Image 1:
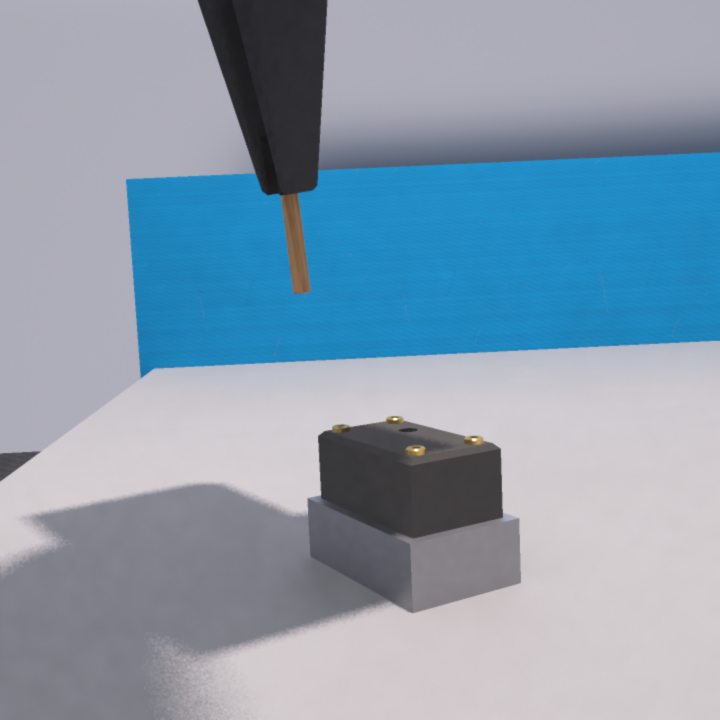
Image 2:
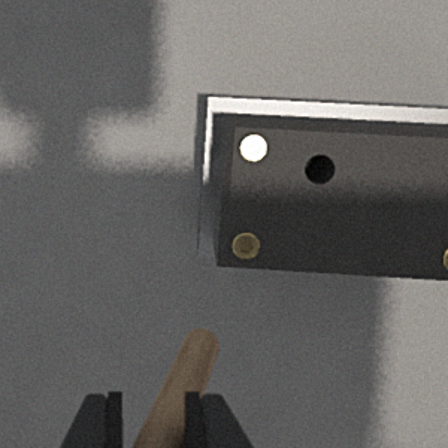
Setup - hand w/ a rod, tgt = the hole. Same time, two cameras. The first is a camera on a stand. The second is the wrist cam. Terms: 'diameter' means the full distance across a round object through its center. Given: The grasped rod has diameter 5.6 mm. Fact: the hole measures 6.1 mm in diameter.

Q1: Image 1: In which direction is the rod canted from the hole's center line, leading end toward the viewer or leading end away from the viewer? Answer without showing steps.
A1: toward

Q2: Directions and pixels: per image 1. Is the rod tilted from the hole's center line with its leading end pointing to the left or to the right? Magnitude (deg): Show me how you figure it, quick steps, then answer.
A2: Leading end at (302, 292)
30 mm back along its center line: (290, 199)
If it were straight, that would be at (297, 197)
The difference has a component of 7.8 px to the left
At about 3.17 px/mm, that's 7.8 / 3.17 = 2.5 mm
Its tail end leans asin(2.5 / 30) = 5° that way, so its leading end points to the right
Answer: right, 5°

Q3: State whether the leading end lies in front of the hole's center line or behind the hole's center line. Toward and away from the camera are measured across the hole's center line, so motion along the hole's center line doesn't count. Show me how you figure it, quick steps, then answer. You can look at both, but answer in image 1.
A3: Image 1: leading end at (302, 292), hole at (408, 430)
Image 2: leading end at (201, 345), hole at (319, 169)
Let g be the gap along the axis, d the offset away from image 1's camera, and s the offset to the right in image 1
s ≈ -31.4 mm
In image 1 it looks 44.6 mm out along the axis: 0.98 g + 0.2 d + 0.01 s = 44.6
In image 2 it looks 2.5 mm out along the axis: 0.22 g - 0.97 d - 0.06 s = 2.5
Solving: g = 43.9 mm, d = 9.3 mm
Answer: behind
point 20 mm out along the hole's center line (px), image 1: (405, 366)
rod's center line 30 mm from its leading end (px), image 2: (165, 434)
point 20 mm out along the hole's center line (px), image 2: (339, 184)
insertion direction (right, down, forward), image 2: [0.06, -0.18, 0.98]
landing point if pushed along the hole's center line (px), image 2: (196, 270)
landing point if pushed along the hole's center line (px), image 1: (309, 429)
